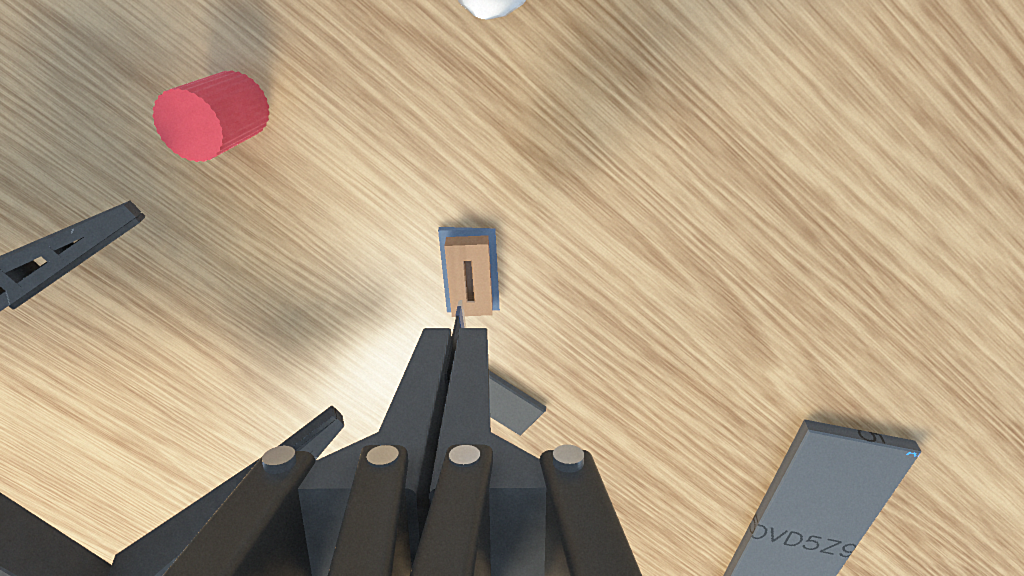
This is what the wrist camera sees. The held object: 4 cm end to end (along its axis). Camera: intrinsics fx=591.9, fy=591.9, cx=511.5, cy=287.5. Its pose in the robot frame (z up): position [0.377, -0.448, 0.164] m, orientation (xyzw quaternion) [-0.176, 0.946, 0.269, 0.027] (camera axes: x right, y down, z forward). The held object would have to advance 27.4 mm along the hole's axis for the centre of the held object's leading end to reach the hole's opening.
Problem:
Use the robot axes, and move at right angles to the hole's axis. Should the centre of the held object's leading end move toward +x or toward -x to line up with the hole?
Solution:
-x
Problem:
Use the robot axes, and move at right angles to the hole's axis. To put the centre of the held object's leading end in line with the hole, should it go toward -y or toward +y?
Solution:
+y
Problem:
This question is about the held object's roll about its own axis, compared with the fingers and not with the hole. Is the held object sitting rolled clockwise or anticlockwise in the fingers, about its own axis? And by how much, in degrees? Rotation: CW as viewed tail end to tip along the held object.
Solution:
Anticlockwise, 5.8°
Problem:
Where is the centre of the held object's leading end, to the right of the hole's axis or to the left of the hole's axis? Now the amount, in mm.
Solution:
Left, 0.5 mm
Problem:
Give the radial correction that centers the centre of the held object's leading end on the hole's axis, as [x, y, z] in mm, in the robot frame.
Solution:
[-1.1, 2.6, 0.0]
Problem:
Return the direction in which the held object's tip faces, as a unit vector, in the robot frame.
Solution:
[0.09, 0.20, -0.98]
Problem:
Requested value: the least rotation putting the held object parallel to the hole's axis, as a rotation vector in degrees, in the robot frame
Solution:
[-8, -4, -1]
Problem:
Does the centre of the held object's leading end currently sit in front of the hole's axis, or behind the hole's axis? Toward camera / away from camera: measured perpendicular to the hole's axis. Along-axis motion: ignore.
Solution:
In front
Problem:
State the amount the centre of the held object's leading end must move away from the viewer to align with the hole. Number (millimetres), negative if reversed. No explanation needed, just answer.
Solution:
2.8
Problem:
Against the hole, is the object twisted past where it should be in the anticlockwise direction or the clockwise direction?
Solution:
anticlockwise
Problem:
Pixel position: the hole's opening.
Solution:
(469, 281)
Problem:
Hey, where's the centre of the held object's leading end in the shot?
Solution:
(463, 322)
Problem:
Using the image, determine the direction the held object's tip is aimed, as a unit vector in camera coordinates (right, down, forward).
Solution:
[0.00, -0.36, 0.93]
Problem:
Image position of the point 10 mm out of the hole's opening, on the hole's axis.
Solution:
(467, 298)
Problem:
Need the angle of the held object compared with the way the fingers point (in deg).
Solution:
0.0°
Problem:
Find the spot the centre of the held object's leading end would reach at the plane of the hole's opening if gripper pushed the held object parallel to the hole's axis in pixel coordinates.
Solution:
(468, 273)
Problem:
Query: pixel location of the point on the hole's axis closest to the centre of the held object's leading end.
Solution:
(464, 331)
